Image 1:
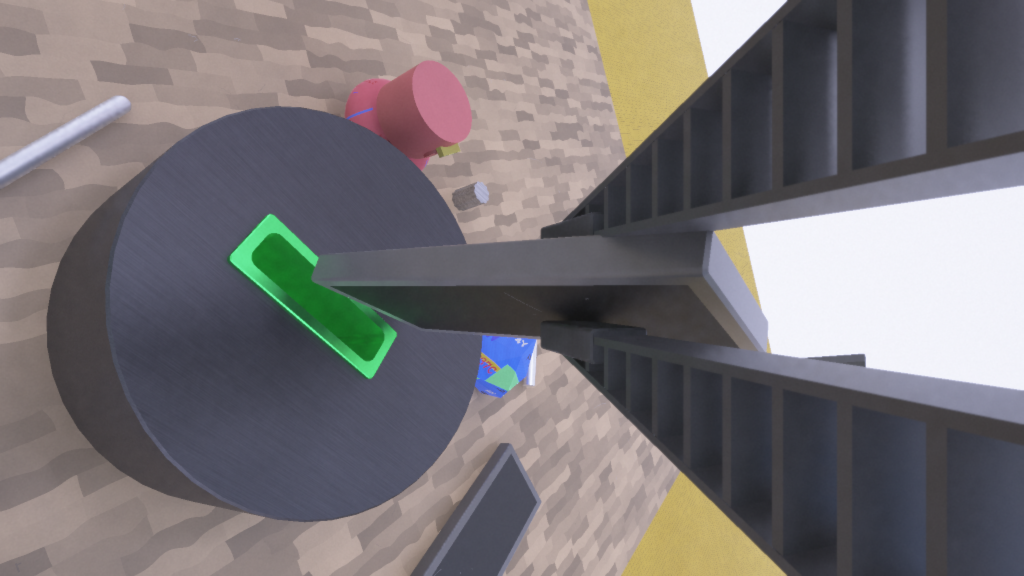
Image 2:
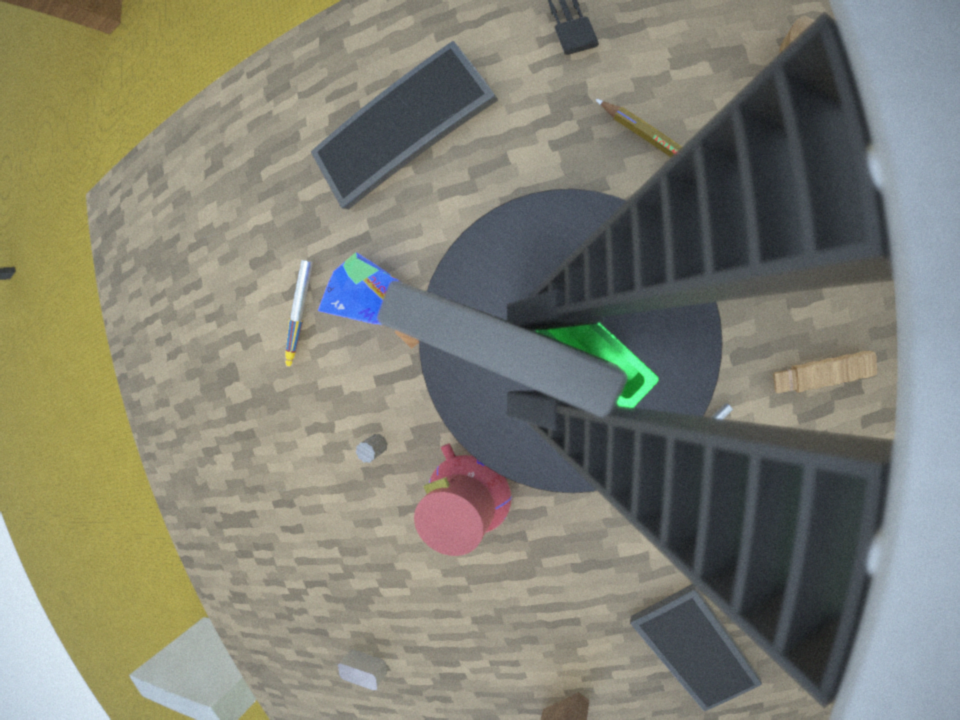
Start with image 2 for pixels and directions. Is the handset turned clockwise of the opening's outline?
No.
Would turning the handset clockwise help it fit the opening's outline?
Yes.
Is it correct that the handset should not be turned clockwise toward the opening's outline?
No
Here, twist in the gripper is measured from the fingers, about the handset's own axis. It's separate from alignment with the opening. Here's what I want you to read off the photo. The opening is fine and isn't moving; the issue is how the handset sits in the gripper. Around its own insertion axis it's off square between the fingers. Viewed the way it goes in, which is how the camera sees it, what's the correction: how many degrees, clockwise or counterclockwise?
22 degrees counterclockwise
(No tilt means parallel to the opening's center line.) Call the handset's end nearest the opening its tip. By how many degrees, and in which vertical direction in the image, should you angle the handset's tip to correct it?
9° up
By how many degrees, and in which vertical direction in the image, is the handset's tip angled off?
9° down
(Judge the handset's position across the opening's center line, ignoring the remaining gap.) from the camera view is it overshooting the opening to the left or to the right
to the left
